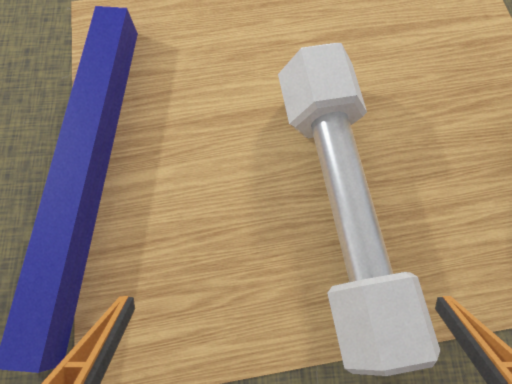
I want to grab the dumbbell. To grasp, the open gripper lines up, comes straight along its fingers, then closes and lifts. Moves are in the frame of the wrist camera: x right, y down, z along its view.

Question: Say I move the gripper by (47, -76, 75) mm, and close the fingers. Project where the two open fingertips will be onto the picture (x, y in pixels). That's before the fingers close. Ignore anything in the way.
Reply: (267, 119) and (451, 119)

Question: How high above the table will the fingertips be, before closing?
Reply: 54 mm

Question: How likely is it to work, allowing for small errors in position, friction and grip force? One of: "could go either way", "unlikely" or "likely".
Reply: unlikely

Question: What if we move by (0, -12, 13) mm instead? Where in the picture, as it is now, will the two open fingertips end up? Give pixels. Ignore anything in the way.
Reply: (147, 259) and (417, 259)

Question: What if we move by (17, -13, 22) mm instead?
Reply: (197, 251) and (452, 251)

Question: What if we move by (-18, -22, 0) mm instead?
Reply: (81, 234) and (382, 234)

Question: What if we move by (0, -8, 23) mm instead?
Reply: (154, 264) and (406, 264)
